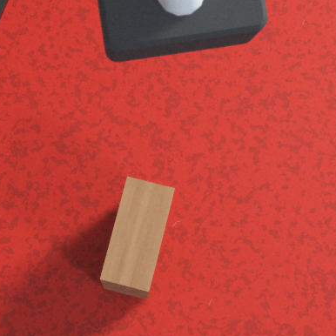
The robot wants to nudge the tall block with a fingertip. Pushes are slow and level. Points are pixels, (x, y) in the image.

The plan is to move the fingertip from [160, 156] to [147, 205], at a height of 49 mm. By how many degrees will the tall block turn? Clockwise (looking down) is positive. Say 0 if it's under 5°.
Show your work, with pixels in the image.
In the image, it goes mostly down.
The center of mass is at [137, 241].
The push's line passes through the center of mass.
Pushing down, through the center of mass, slides it with almost no turn.
Answer: 0
